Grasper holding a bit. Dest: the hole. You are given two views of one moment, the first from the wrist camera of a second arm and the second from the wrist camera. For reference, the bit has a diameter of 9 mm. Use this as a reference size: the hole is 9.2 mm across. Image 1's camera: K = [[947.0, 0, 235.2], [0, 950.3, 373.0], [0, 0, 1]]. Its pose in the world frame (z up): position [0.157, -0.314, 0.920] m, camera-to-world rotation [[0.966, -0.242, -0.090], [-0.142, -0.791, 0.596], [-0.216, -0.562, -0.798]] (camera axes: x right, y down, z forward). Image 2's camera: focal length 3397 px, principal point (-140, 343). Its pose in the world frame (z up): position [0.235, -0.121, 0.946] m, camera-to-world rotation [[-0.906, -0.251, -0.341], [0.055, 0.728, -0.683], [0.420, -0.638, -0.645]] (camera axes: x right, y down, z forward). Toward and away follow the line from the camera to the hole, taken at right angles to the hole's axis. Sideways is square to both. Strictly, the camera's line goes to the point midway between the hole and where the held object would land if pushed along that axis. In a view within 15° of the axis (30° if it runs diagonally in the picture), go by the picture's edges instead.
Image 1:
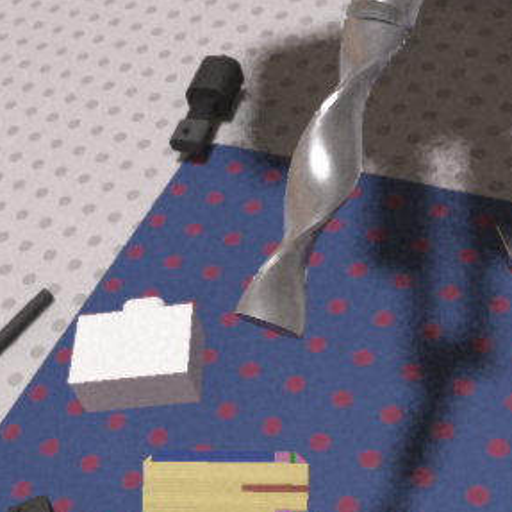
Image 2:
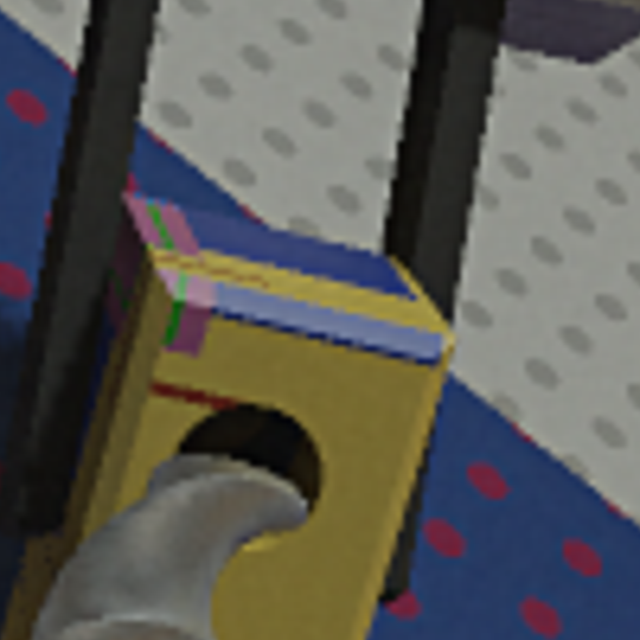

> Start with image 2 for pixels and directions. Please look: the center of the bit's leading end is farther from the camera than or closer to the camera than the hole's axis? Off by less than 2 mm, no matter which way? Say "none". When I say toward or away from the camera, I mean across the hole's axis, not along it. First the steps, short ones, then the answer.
Image 2: leading end at (229, 494), hole at (246, 478)
Image 1: leading end at (268, 326), hole at (234, 453)
Let g be the gap along the axis, d the offset away from image 2's camera, and s the offset to the right in image 2
s ≈ -1.2 mm
In image 2 it looks 0.4 mm out along the axis: 0.33 g + 0.94 d + 0.01 s = 0.4
In image 1 it looks 15.6 mm out along the axis: 1.0 g - 0.02 d + 0.02 s = 15.6
Solving: g = 15.5 mm, d = -5.0 mm
=> Closer

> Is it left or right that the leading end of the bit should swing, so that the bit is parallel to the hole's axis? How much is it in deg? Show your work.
Leading end at (229, 494)
20 mm back along its center line: (141, 615)
If it were straight, that would be at (282, 619)
The difference has a component of 127.8 px left
At about 20.42 px/mm, that's 127.8 / 20.42 = 6.3 mm
Its tail end leans asin(6.3 / 20) = 18° that way, so its leading end points right
=> Left, 18°
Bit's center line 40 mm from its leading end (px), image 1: (369, 46)
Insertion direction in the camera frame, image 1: [-0.01, 0.99, -0.11]
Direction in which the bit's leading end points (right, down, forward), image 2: [0.32, -0.26, 0.91]
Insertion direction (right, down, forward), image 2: [-0.02, -0.26, 0.96]
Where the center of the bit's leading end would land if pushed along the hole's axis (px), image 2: (195, 414)
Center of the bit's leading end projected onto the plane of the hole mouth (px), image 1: (267, 453)

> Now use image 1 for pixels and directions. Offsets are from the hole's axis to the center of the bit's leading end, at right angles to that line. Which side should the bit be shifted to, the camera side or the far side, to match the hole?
The far side, 3.1 mm.

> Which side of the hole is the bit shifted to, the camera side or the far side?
The camera side, 3.1 mm.

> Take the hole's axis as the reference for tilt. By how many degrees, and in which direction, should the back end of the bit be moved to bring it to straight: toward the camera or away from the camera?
5°, toward the camera

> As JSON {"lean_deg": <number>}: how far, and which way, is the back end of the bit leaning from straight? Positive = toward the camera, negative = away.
{"lean_deg": -5}
